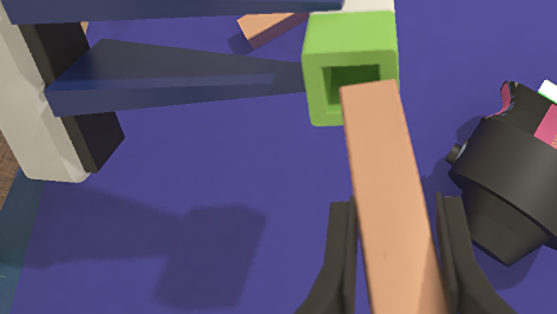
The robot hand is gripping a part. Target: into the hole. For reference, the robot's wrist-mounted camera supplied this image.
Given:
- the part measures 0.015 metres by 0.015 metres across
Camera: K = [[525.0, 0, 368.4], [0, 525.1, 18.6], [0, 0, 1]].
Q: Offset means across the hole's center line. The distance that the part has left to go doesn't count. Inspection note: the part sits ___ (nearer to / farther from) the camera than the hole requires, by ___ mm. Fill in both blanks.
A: Nearer to, 3.0 mm
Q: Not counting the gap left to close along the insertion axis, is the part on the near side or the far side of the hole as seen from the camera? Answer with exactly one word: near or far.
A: near
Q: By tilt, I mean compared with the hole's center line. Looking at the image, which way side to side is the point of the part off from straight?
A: Left
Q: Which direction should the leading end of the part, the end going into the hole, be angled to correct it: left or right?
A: right
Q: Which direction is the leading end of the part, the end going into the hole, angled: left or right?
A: left
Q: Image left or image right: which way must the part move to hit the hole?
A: Image left
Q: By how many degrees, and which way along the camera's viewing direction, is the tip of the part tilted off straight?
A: 16° toward the camera
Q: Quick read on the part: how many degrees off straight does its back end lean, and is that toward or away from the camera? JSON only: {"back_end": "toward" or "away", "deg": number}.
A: {"back_end": "away", "deg": 16}
